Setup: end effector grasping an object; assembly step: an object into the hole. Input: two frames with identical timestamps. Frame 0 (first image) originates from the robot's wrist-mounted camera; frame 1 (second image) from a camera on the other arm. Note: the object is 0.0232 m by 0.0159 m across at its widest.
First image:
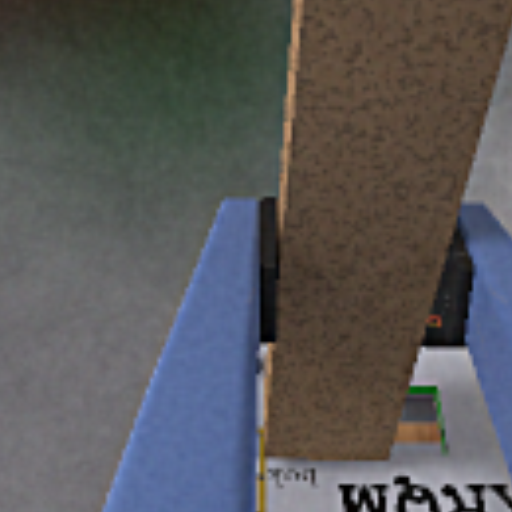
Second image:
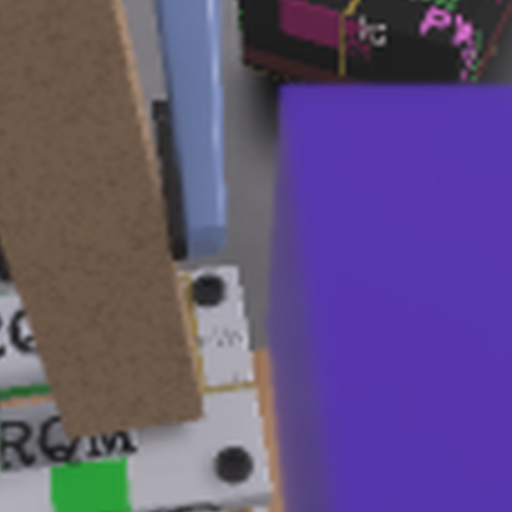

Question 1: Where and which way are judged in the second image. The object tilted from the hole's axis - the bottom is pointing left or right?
right
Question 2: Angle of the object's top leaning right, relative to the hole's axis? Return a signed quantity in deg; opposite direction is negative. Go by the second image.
-2.4
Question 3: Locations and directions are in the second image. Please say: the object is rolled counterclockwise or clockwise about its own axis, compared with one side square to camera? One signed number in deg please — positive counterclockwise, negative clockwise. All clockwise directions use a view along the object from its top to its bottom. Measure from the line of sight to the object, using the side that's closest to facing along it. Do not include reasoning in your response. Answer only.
-8.2
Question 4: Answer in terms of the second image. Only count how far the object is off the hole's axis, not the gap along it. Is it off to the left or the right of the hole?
right
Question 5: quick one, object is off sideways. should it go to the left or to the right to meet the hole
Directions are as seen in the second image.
to the left
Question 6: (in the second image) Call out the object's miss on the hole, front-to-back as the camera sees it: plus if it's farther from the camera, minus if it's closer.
+1.8 mm
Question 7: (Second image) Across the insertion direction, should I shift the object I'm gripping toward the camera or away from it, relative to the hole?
I should shift it toward the camera.
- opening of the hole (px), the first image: [383, 419]
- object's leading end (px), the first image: [324, 423]
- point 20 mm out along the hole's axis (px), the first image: [394, 358]
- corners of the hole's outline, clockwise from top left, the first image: [322, 384], [437, 385], [447, 455], [325, 455]
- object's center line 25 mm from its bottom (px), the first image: [338, 343]
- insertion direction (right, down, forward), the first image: [-0.04, 0.66, 0.75]
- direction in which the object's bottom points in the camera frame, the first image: [-0.07, 0.67, 0.74]
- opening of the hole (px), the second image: [65, 422]
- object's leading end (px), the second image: [131, 388]
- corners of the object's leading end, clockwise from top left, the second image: [61, 357], [194, 338], [204, 419], [67, 439]
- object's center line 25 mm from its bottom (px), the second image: [110, 311]
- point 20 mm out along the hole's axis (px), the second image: [50, 360]
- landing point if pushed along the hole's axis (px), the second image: [133, 397]
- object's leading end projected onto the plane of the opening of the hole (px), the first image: [323, 432]
